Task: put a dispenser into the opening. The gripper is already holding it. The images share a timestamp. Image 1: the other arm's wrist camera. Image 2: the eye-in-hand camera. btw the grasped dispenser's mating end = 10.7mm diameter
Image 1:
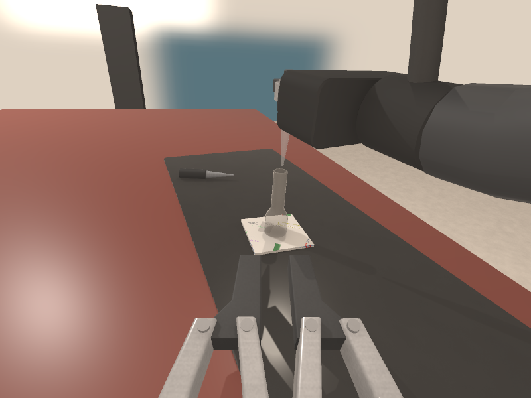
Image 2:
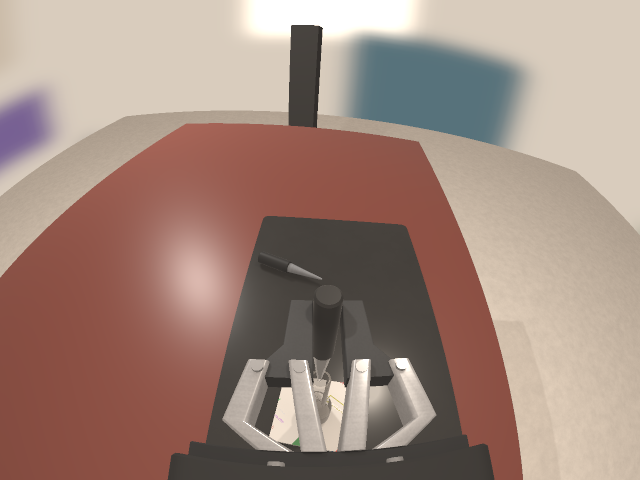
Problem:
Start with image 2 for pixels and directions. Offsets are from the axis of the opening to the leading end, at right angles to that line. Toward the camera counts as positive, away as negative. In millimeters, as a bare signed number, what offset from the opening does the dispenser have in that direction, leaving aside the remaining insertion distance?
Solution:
4.4

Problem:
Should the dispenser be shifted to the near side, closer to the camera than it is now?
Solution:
No

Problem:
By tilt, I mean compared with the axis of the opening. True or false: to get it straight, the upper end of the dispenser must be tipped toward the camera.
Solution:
False

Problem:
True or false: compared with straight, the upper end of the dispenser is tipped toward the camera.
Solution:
True
